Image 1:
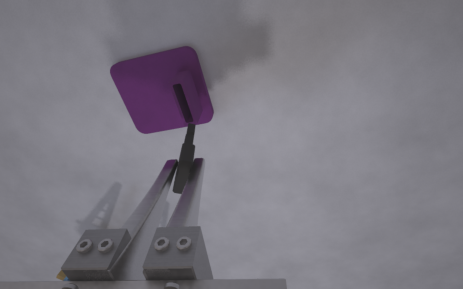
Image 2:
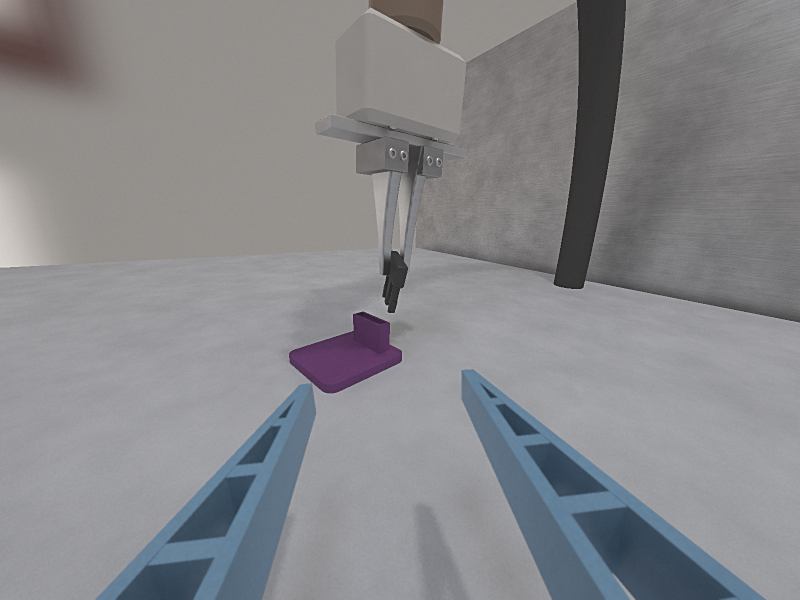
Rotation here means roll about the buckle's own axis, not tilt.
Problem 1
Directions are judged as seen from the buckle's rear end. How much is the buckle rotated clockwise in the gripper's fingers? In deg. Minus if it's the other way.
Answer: 23
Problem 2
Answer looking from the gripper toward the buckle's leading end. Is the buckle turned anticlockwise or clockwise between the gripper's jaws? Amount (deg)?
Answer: 23° clockwise
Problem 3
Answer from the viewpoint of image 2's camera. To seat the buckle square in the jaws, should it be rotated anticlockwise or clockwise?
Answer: anticlockwise
